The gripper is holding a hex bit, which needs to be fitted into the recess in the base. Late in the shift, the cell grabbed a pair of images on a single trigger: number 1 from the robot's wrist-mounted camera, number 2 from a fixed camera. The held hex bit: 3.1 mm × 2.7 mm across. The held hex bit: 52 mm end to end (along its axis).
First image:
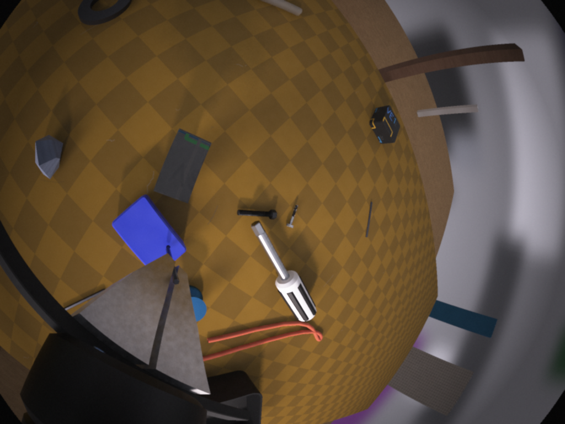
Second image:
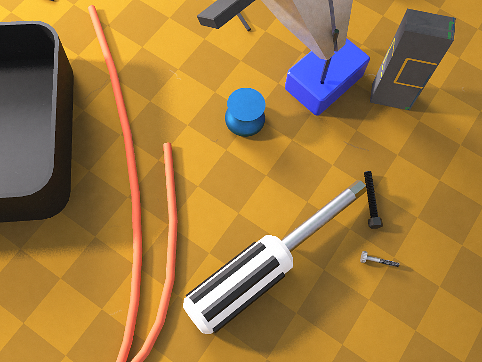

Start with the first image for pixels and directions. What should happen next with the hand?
It's lined up and straight, so slide it straight in.
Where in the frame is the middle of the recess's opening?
[168, 247]
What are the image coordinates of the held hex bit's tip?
[167, 248]
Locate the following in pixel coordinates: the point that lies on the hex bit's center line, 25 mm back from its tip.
[170, 261]
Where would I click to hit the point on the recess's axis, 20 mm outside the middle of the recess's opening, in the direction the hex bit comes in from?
[169, 256]
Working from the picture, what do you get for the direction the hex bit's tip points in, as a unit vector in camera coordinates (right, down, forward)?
[-0.56, -0.14, 0.82]
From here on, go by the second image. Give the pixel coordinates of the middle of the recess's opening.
[322, 82]
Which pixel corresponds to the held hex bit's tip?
[322, 79]
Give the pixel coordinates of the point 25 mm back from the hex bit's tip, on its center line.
[328, 57]
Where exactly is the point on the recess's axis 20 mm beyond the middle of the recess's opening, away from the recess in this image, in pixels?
[328, 64]
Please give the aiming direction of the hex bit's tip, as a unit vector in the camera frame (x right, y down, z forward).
[-0.02, 0.36, 0.93]
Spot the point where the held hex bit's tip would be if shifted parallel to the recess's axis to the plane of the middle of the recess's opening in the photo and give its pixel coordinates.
[321, 81]
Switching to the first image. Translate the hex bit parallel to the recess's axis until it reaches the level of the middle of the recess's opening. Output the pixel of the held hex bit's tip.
[167, 247]
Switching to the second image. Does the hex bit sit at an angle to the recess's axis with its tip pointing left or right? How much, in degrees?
1 degree right
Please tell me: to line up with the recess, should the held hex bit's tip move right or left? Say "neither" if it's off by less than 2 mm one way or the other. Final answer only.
neither
